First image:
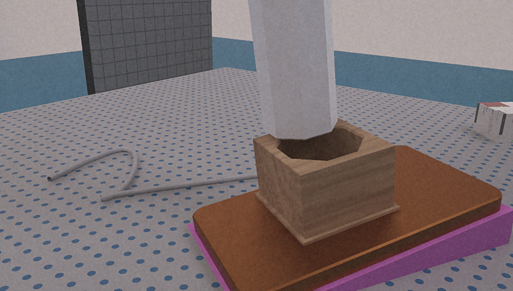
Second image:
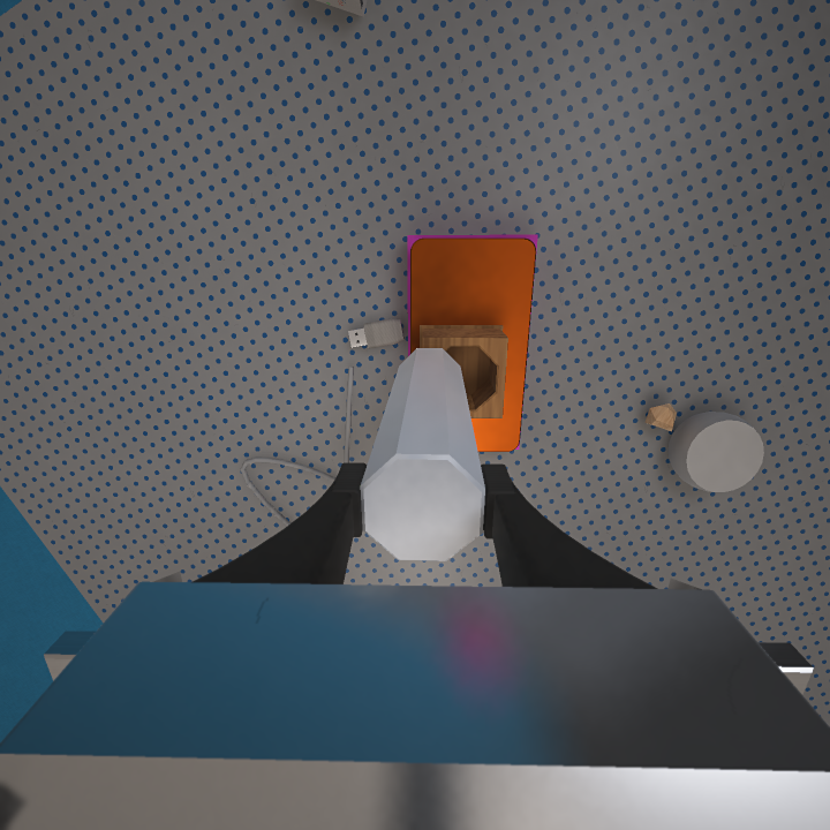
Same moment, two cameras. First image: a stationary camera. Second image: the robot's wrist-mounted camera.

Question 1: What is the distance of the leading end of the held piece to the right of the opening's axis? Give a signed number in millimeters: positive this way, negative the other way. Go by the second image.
-20.4
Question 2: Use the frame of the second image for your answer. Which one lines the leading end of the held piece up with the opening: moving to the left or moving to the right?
right
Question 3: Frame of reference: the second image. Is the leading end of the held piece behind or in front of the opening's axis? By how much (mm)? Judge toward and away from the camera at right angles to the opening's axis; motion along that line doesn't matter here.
4.6 mm in front
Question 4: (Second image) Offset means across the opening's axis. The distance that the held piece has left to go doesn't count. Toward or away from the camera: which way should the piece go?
Away from the camera
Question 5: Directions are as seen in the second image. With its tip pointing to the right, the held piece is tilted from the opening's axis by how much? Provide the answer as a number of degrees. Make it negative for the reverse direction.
1
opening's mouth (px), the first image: (319, 141)
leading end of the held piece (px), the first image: (300, 127)
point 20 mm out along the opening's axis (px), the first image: (317, 103)
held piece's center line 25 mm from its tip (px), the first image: (296, 82)
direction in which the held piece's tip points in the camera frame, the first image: [0.12, 0.92, 0.38]
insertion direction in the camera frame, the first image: [0.11, 0.91, 0.40]
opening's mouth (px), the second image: (463, 379)
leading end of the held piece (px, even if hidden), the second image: (429, 377)
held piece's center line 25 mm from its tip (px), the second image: (429, 389)
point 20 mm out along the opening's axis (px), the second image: (466, 388)
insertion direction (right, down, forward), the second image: [0.03, -0.34, 0.94]
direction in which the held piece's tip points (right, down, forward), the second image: [0.05, -0.35, 0.94]
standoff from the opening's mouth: 0.7 mm
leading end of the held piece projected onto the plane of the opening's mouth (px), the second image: (429, 377)
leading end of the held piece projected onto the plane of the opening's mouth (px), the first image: (300, 128)
